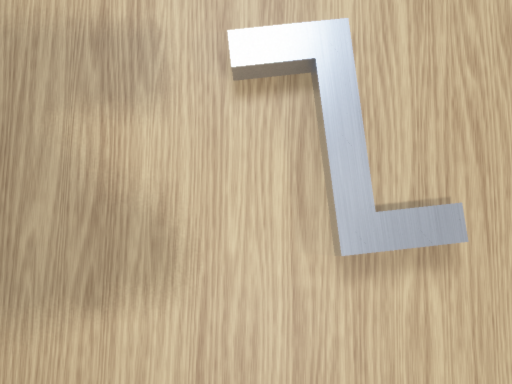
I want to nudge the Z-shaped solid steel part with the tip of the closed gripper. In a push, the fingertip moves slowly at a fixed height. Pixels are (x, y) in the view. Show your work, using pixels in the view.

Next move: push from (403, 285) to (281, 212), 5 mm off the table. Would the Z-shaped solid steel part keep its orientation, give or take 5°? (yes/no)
Center of mass: (341, 138)
Looking along the push, its line passes 54 mm left of the center of mass.
Pushing on the left turns it clockwise.
Answer: no
